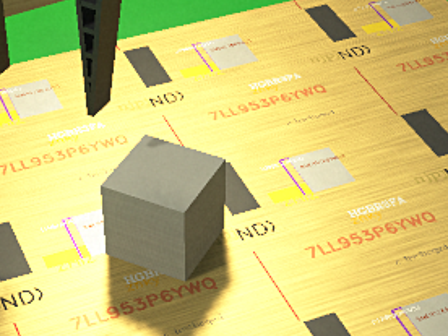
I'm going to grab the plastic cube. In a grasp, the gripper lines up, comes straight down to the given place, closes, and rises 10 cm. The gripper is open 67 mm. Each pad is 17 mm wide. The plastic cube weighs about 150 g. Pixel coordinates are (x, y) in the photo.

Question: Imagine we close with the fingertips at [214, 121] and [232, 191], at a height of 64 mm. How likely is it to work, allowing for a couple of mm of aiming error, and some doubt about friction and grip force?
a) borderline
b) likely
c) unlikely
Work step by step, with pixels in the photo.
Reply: Way in: clear.
Between the pads: nothing. They close 9 mm short of it.
Answer: c
